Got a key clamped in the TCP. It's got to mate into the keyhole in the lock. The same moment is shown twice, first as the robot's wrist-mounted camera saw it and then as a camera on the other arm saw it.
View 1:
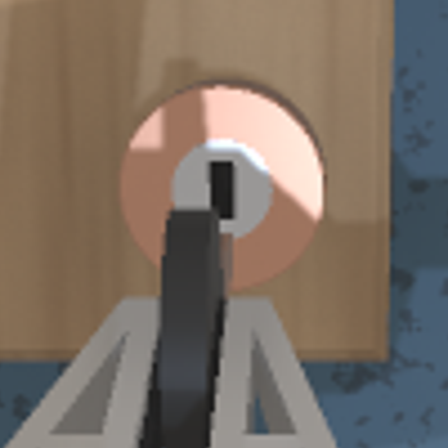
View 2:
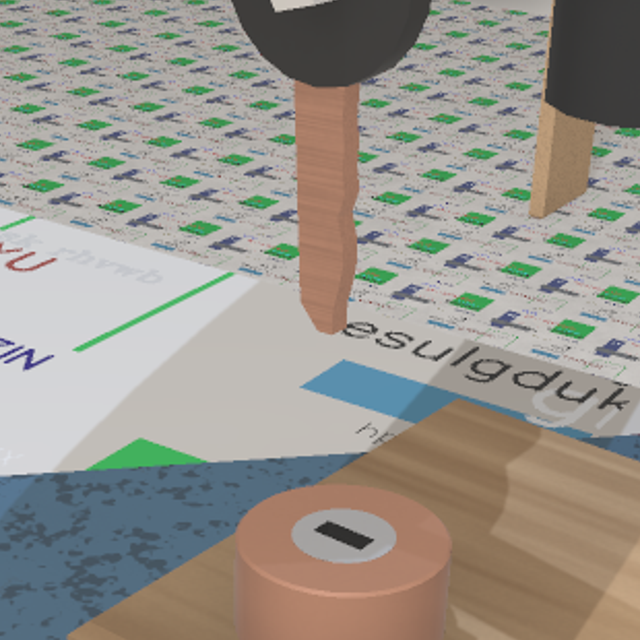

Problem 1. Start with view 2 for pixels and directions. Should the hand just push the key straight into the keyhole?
No. Swing the key's rear end 3.1° right, pivoting on its tip. Move the key 2 mm right. Then guide it straight in.
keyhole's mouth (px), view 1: (222, 190)
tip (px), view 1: (220, 241)
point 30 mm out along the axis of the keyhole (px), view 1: (204, 228)
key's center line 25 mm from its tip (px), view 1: (205, 302)
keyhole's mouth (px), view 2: (344, 535)
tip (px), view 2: (332, 329)
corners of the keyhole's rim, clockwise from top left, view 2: (312, 530), (328, 520), (375, 540), (360, 550)
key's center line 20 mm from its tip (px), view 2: (328, 149)
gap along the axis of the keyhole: 27 mm
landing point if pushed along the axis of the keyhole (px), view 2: (323, 535)
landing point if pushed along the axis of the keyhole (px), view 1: (234, 205)
